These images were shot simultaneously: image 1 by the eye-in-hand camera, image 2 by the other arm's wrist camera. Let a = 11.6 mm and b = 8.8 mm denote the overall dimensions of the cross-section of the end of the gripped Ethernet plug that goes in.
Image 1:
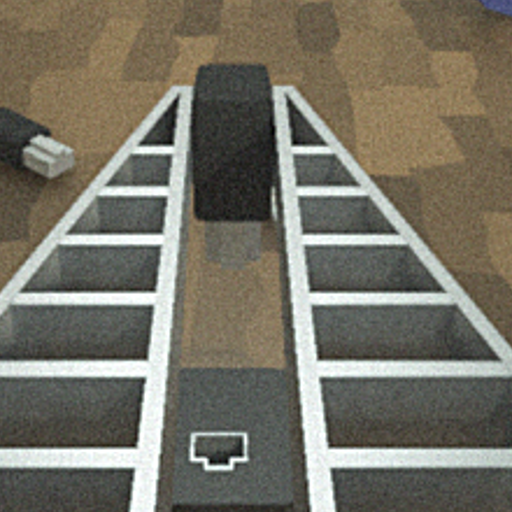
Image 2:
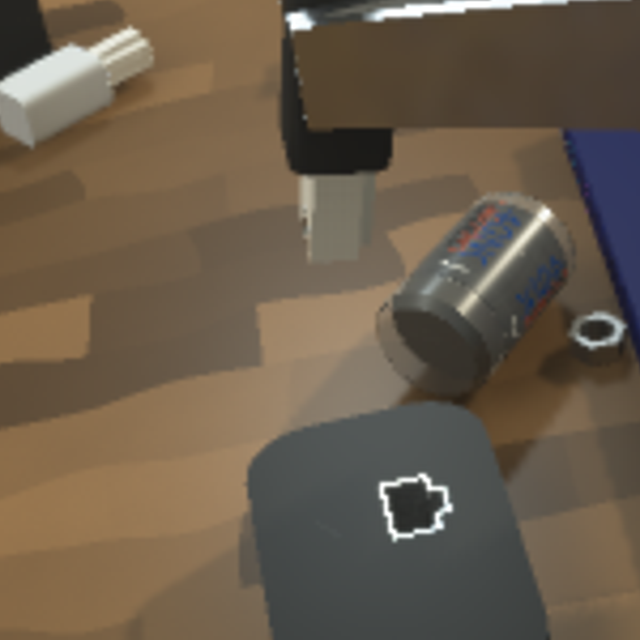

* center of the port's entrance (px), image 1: [219, 446]
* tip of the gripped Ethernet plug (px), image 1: [233, 250]
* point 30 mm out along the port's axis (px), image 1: [218, 343]
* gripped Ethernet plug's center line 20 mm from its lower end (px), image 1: [232, 182]
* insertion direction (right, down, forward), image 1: [0.00, 0.92, 0.38]
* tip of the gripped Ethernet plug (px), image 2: [328, 239]
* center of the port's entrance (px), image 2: [410, 506]
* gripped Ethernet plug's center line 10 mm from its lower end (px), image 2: [332, 178]
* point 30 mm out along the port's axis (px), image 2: [385, 361]
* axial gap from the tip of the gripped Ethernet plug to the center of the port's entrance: 51.1 mm
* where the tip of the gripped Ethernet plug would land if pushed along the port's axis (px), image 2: [377, 499]
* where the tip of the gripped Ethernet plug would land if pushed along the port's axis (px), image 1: [233, 430]
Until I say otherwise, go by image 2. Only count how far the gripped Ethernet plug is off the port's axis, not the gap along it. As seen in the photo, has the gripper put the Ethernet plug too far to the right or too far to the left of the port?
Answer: It has put it too far to the left.
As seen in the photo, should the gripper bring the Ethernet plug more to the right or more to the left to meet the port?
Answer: It should bring it more to the right.
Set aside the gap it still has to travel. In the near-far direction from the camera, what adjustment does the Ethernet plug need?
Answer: Move it nearer the camera.
